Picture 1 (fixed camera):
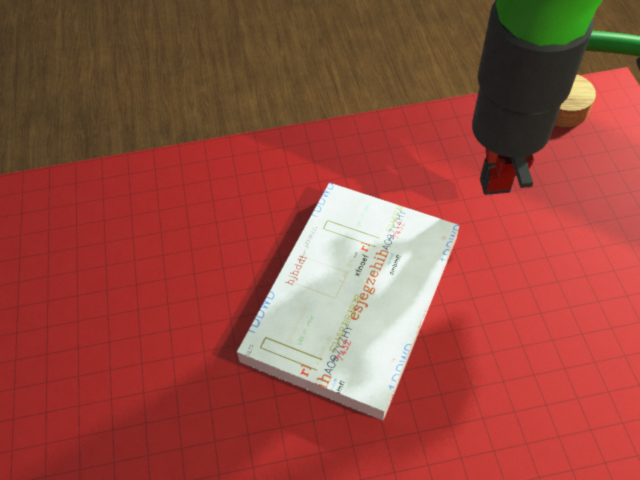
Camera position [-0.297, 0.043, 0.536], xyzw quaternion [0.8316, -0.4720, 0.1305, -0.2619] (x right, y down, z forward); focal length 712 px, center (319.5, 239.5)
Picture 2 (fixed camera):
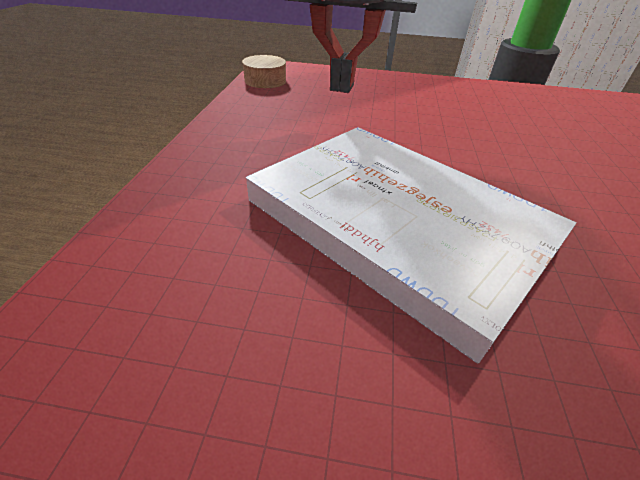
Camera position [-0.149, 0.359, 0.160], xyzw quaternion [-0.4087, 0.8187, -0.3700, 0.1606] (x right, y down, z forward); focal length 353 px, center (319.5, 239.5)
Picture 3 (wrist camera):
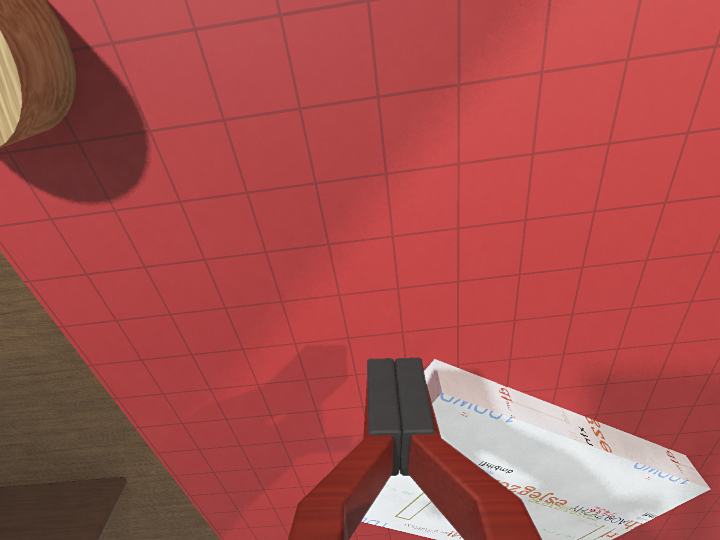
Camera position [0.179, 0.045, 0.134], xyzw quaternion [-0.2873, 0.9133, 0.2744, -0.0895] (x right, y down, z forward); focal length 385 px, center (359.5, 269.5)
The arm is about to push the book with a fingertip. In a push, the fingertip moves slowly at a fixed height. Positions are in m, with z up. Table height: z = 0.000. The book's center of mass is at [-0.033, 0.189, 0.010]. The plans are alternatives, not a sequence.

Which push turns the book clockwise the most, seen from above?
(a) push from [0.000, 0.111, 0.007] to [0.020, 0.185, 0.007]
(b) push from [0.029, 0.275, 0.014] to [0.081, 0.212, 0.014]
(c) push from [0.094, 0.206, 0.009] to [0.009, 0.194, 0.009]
(b)

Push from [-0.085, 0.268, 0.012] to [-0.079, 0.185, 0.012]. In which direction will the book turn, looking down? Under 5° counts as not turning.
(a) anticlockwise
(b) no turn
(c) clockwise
a

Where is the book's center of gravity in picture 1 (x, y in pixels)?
[353, 291]

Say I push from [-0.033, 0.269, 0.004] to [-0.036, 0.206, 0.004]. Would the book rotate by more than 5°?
No
